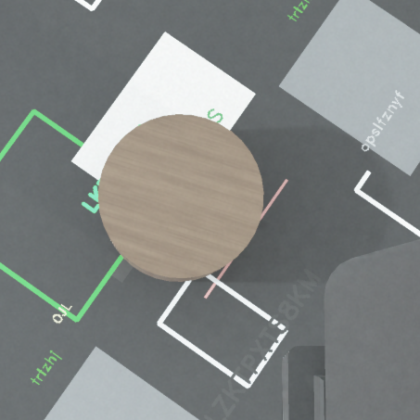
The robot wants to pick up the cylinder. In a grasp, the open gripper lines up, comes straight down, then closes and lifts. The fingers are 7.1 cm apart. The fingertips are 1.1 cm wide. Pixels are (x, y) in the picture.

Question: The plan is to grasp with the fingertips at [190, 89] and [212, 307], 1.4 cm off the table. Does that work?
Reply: Yes
